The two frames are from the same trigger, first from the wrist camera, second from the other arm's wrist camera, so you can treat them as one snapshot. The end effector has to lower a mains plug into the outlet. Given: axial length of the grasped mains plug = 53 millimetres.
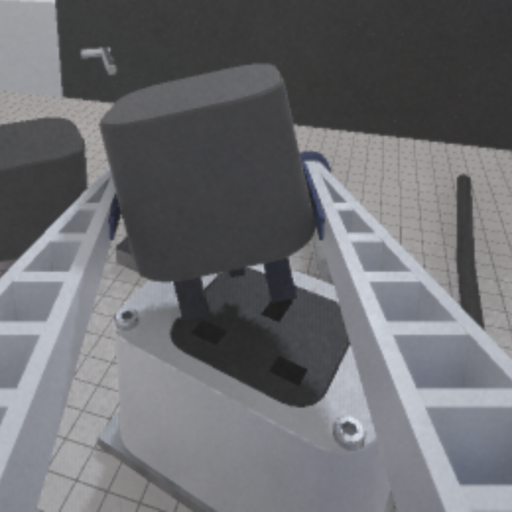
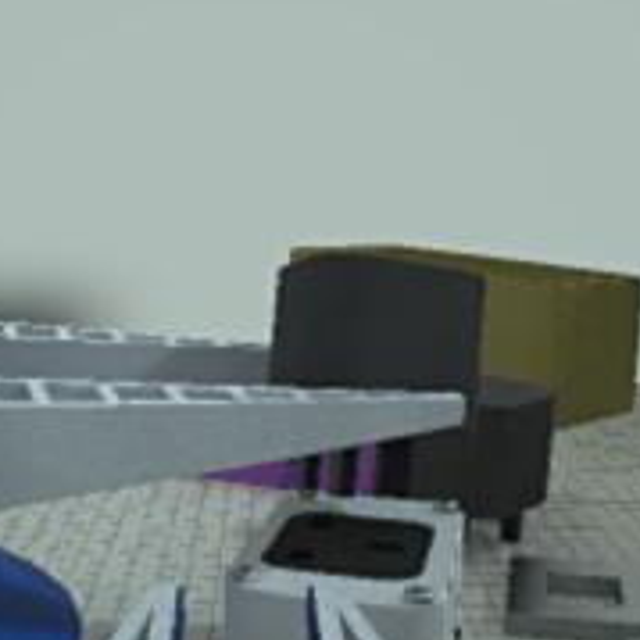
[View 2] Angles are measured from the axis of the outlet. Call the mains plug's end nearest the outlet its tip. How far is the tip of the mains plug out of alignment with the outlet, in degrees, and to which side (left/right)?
2 degrees, left

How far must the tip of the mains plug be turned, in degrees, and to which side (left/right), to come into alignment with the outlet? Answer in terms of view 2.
2 degrees, right

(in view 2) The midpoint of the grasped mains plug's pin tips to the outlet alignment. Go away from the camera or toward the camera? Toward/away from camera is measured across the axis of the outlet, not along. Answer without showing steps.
toward

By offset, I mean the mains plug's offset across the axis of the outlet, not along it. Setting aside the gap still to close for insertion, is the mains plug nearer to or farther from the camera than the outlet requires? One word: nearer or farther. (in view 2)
farther

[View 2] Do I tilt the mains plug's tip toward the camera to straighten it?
No.

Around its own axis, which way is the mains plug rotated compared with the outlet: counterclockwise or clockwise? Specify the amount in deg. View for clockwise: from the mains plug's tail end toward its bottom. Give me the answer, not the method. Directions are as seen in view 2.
32 degrees counterclockwise

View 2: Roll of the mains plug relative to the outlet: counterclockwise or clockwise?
counterclockwise

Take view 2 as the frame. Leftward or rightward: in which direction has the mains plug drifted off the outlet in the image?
Rightward

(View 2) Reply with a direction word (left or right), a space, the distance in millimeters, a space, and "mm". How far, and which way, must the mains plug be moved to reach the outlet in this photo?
left 1.3 mm

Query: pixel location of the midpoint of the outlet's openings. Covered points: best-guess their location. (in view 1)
[264, 325]

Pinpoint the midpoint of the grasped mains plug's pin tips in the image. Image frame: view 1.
[239, 284]

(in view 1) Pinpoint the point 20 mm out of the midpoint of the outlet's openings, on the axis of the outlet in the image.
[266, 258]

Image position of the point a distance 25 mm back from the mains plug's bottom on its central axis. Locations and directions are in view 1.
[217, 194]

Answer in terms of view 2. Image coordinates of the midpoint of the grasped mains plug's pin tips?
[360, 496]

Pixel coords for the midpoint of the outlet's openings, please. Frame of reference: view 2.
[351, 543]

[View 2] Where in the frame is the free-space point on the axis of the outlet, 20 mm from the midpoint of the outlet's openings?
[356, 460]

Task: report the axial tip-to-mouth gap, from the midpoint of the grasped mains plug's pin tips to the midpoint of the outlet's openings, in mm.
8.9

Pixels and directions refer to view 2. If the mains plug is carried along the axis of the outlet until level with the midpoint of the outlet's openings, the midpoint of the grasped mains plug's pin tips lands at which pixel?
[358, 532]

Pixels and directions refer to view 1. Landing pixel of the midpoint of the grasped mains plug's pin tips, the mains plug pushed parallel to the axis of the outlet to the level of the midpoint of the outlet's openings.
[238, 313]
